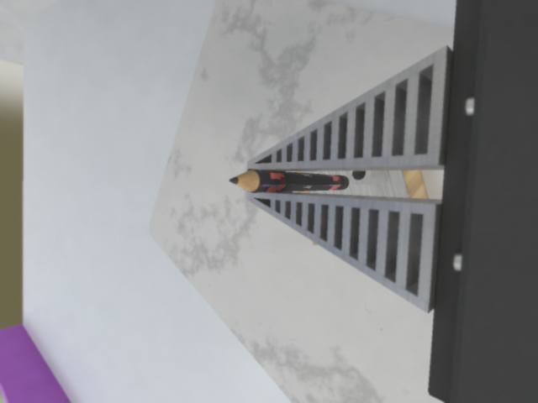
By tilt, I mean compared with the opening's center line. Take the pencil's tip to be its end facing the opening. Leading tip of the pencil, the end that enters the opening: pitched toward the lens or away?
Away
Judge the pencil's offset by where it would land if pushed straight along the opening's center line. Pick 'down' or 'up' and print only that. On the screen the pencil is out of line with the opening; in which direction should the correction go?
up
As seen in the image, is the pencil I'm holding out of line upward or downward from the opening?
downward
